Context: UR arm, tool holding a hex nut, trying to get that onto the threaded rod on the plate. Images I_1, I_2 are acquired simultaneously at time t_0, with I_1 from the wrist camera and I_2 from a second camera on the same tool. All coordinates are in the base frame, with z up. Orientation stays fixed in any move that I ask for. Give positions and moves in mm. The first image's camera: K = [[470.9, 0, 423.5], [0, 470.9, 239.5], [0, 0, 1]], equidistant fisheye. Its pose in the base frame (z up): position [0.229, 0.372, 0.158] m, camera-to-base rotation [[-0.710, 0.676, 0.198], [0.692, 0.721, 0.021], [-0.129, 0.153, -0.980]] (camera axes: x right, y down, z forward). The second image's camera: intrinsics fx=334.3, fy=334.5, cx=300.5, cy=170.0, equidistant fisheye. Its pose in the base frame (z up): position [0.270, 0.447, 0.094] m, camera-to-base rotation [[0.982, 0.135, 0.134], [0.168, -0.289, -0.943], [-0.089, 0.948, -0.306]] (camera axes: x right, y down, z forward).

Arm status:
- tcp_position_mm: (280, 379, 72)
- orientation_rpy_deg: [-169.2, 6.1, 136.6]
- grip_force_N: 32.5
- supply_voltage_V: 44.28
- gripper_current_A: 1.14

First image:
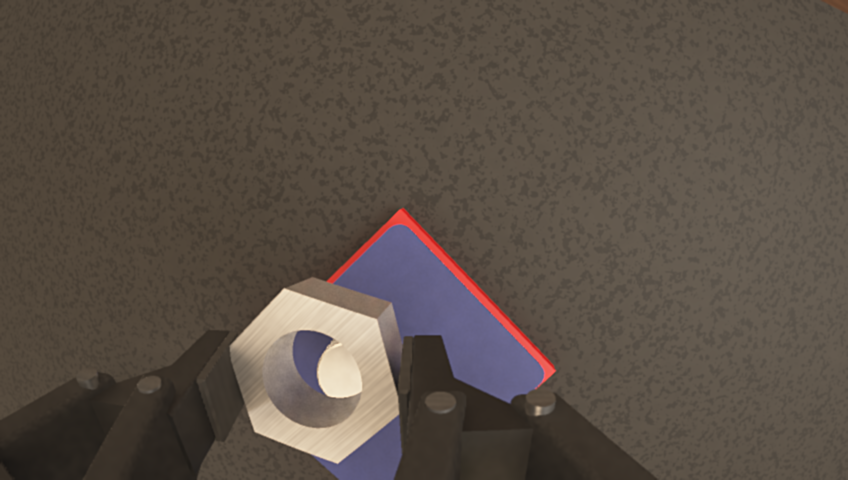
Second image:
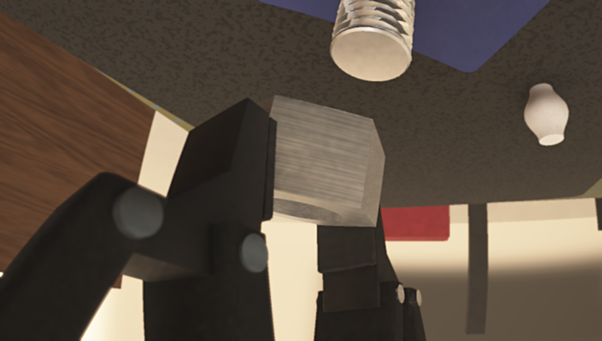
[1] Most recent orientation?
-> [-169.2, 6.1, 136.6]
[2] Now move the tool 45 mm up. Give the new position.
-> (280, 379, 117)
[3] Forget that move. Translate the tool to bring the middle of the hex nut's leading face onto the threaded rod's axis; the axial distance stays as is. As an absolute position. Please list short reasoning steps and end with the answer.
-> Now at (280, 379, 72)
Move by (8, 8, 1)
x: 280 + 8 = 288
y: 379 + 8 = 387
z: 72 + 1 = 73
=> (288, 387, 73)
